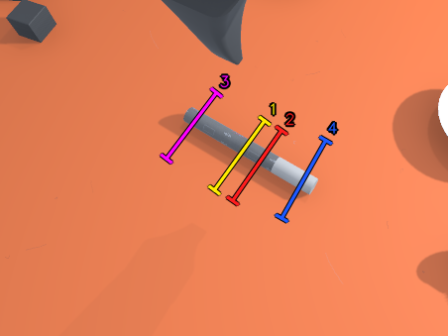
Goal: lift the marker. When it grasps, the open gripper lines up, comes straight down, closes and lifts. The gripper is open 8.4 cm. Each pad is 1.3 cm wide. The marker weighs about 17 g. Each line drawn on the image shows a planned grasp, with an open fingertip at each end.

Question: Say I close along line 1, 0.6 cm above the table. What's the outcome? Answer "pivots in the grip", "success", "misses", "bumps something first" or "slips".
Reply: success
